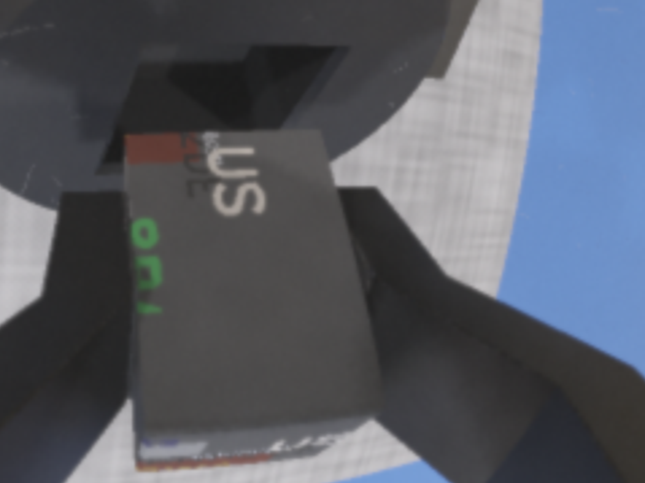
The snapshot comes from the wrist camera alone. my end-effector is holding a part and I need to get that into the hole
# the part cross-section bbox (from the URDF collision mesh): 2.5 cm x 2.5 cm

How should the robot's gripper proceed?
Tilt the part's rear end 6° right and 8° away from the camera, pivoting on its leading end. Roll it 11° clockwise, as seen from its rear end. Move the part 3.8 mm right and 1.6 mm away from the camera. Then guide it straight in.
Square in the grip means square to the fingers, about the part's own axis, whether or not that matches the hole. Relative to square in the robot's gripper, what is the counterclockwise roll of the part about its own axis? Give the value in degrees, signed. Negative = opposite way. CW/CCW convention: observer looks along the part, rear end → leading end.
+2
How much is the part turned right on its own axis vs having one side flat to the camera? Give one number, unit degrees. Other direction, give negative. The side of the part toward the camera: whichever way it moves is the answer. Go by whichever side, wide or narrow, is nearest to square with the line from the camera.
+13
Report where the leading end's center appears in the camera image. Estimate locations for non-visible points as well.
(212, 185)
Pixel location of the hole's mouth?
(217, 114)
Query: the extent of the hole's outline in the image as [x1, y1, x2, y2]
[103, 50, 341, 171]
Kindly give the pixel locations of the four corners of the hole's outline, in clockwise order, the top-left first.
(148, 50), (341, 52), (264, 160), (103, 171)
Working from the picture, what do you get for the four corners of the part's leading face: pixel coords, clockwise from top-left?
(129, 134), (314, 129), (276, 224), (125, 231)
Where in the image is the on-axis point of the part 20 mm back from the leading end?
(231, 318)
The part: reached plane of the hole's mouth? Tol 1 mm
no
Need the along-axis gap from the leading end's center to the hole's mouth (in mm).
11.7 mm
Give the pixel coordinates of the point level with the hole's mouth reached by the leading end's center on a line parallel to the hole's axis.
(191, 116)
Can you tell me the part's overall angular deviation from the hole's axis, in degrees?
10°
